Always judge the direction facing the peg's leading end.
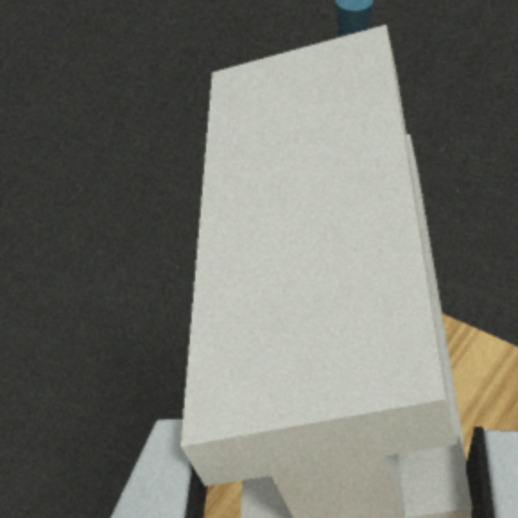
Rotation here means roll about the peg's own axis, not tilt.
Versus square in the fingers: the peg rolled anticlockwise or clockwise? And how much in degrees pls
Clockwise, 15.5°
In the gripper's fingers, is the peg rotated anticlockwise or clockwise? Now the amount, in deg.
Clockwise, 15.5°
